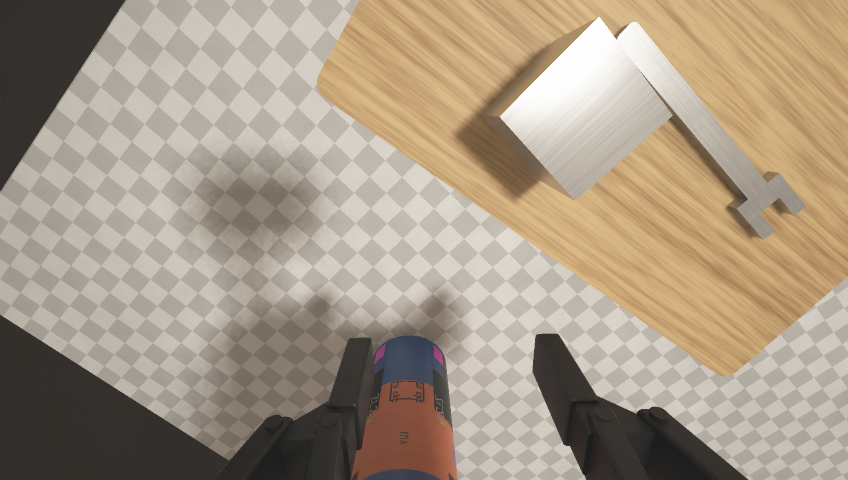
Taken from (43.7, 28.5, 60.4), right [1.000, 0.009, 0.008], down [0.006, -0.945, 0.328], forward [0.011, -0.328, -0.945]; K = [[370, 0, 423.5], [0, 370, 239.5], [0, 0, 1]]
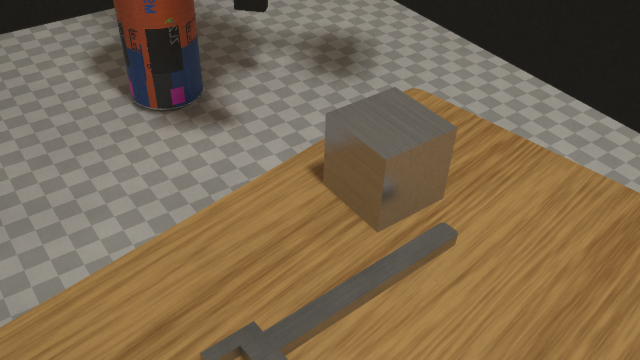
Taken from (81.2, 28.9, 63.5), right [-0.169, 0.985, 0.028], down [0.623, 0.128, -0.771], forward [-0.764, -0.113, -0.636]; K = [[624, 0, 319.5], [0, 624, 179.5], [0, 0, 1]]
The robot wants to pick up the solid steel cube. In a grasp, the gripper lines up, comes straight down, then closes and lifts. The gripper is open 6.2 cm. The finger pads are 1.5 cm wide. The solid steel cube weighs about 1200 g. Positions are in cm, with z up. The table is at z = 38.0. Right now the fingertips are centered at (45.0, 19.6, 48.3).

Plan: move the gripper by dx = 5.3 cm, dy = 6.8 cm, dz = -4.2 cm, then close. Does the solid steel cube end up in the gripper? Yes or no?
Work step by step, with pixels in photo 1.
Open fingertips: (501, 166) and (643, 163)
Their height above the table: 6.1 cm
Way in: clear.
Between the pads: nothing. They close 0.7 cm short of it.
Answer: No
